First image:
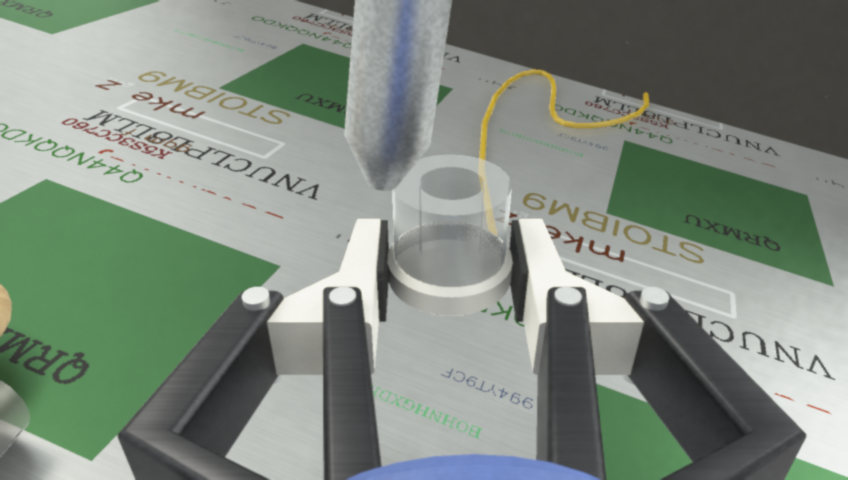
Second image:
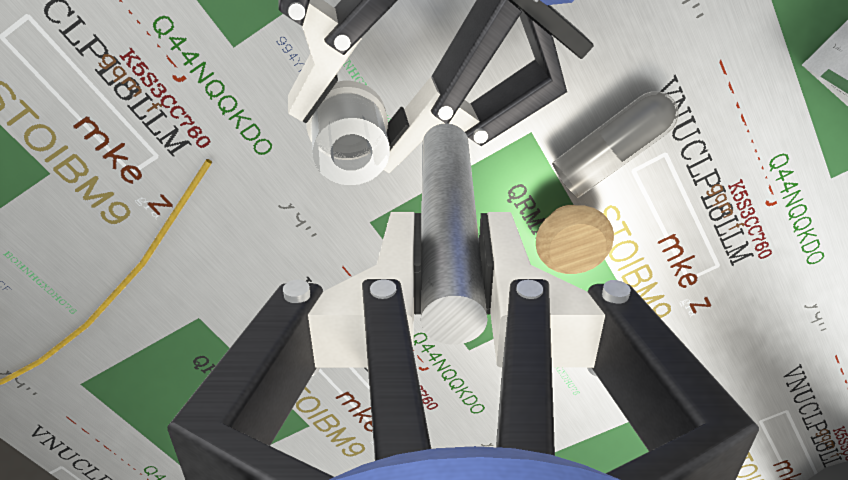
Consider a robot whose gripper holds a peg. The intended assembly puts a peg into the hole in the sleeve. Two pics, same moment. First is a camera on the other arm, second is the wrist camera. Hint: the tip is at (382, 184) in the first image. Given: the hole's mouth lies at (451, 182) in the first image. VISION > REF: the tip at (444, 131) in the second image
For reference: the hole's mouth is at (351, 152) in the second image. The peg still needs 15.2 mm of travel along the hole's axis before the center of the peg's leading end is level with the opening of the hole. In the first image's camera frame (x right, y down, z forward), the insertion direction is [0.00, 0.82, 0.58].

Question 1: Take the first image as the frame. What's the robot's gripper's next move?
Swing the peg's back end 8° left and 5° toward the camera, pivoting on its tip. Shift the peg 11.7 mm right and 26.3 mm away from the camera. Then push it straight in.
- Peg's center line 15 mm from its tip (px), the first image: (393, 86)
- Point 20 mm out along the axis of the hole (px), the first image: (454, 85)
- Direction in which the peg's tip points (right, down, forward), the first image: [-0.13, 0.86, 0.50]
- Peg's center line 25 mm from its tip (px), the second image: (447, 178)
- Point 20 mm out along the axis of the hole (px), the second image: (356, 188)
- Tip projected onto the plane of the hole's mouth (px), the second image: (435, 106)
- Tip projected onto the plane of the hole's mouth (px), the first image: (385, 265)
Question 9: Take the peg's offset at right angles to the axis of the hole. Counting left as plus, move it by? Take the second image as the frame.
27.6 mm
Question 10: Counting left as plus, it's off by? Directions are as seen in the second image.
-27.6 mm
